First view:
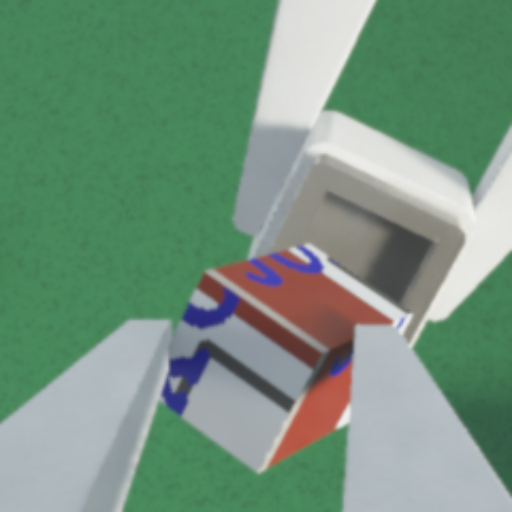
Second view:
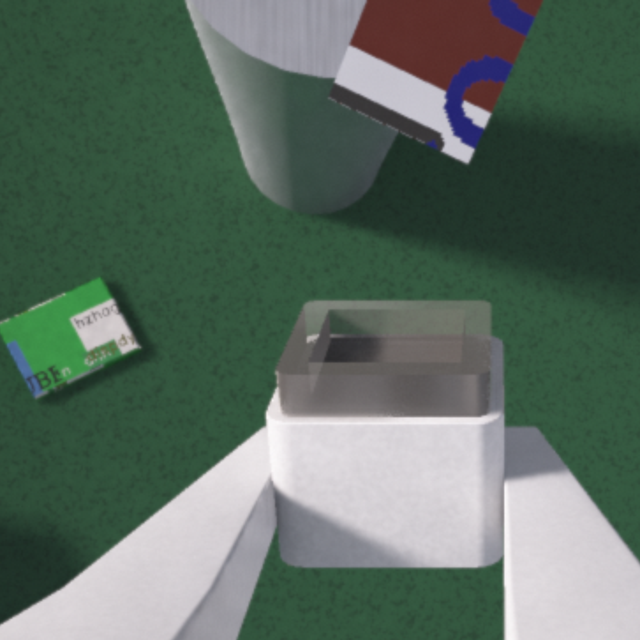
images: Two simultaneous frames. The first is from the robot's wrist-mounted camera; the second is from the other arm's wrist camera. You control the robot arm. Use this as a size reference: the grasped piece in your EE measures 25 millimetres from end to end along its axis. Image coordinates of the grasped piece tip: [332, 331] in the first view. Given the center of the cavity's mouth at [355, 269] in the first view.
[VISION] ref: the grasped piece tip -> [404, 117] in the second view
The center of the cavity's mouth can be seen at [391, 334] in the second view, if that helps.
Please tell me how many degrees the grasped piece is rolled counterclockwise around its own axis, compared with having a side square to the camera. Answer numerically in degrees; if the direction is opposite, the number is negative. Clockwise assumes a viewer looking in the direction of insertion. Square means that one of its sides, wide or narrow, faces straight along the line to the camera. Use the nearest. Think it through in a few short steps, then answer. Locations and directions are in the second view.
Across its leading end, its midline runs from [338, 85] to [469, 147]
Square to the camera, that would run from [338, 85] to [469, 148]
So it's rolled about 0°
=> 0

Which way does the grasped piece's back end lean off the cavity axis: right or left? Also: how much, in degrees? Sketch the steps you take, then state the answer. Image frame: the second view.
Leading end at [404, 117]
10 mm back along its center line: [442, 28]
If it were straight, that would be at [401, 19]
The difference has a component of 40.6 px right
At about 9.56 px/mm, that's 40.6 / 9.56 = 4.2 mm
Its back end leans asin(4.2 / 10) = 25° that way, so its leading end points left
=> right, 25°

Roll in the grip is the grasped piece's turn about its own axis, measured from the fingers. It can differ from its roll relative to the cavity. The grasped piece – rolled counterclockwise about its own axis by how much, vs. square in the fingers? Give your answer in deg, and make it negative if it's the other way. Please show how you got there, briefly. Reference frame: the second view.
Across its leading end, its midline runs from [338, 85] to [469, 147]
Square in the fingers, that would run from [341, 94] to [463, 137]
So it's rolled about 28° clockwise
=> -28
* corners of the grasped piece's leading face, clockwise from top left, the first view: [309, 243], [413, 313], [354, 418], [255, 348]
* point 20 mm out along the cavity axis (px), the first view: [351, 324]
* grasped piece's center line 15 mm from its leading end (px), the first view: [275, 354]
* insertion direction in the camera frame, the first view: [0.03, -0.38, 0.93]
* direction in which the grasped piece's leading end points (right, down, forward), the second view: [-0.43, 0.81, 0.40]
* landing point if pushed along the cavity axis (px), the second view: [412, 334]
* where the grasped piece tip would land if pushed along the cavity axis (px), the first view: [339, 261]

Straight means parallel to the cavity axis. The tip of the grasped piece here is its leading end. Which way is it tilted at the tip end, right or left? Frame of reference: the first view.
right

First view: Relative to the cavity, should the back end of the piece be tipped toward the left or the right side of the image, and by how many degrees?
Toward the right side, 23 degrees

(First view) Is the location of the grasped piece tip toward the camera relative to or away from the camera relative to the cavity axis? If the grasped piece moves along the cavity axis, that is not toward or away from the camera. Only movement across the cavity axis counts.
toward

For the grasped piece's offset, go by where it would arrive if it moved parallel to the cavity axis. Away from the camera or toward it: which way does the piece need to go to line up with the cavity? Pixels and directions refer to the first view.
away
